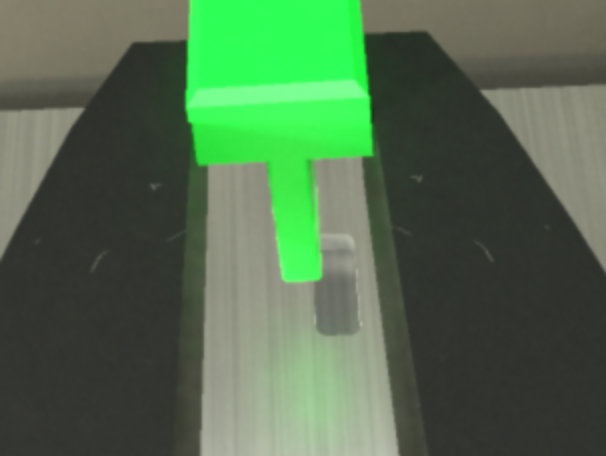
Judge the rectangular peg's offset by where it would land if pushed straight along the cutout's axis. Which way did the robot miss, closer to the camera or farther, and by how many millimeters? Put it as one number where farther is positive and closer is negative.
-4.5 mm
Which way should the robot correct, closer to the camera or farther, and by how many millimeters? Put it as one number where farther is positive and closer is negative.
+4.5 mm
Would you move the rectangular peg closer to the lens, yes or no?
No
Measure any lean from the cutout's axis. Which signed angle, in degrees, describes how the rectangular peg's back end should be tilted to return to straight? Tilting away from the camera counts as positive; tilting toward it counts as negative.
-15°
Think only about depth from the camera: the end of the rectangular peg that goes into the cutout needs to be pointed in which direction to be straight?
Away from the camera
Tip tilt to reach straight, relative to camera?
15° away from the camera.
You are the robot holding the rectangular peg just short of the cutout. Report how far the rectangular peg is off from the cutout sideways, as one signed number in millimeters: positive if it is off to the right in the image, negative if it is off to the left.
-3.2 mm
